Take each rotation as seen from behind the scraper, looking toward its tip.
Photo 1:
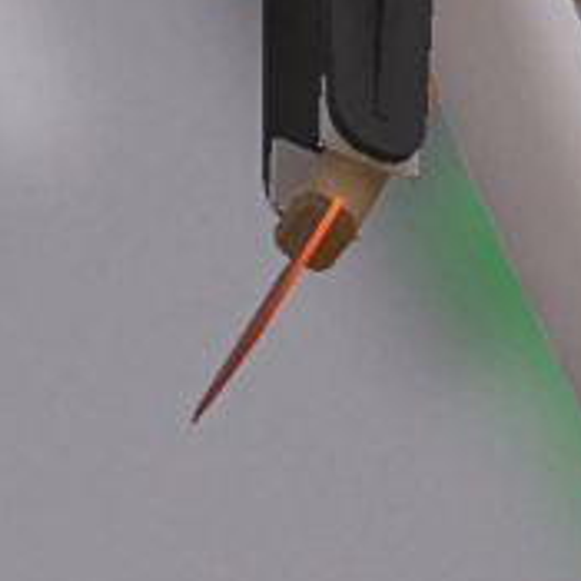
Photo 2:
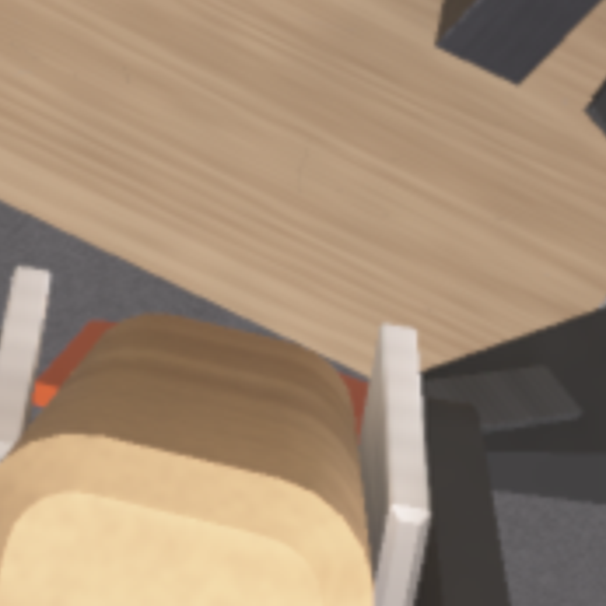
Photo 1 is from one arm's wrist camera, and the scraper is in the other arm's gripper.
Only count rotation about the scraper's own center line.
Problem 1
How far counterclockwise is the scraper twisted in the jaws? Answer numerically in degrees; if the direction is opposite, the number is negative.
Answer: -4

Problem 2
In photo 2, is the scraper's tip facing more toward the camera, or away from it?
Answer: away
